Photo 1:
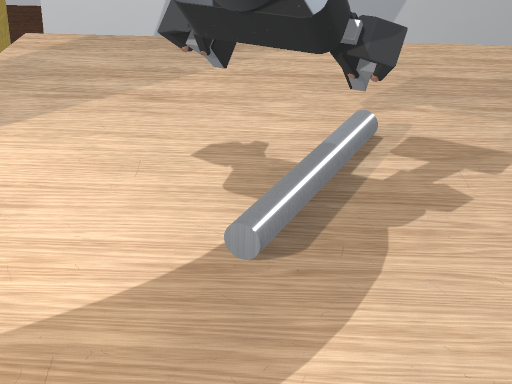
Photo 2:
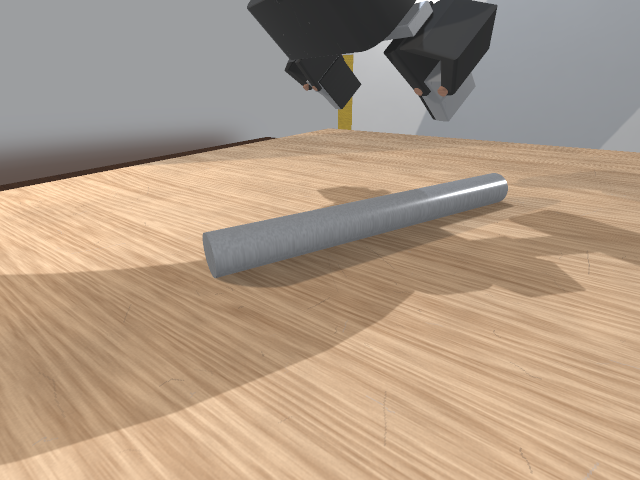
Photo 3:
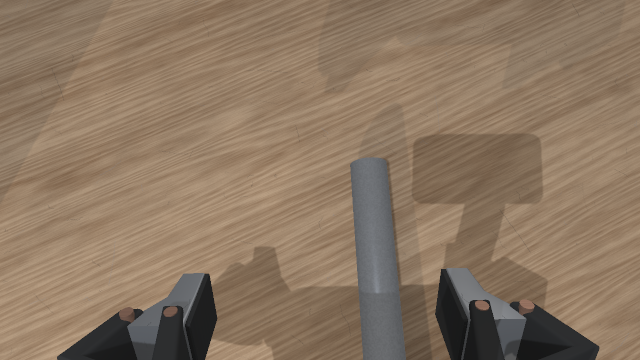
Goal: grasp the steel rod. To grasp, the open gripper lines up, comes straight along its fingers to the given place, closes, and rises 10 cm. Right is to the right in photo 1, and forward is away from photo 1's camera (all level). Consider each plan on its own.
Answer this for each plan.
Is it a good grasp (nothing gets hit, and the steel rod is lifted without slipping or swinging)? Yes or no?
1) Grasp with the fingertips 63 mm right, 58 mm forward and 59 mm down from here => No
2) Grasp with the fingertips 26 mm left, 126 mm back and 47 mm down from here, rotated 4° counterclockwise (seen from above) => No
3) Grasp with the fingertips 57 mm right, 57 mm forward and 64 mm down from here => No
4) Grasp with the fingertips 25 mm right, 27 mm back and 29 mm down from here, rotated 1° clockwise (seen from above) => No
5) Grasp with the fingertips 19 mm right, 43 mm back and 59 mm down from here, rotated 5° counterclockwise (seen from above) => Yes
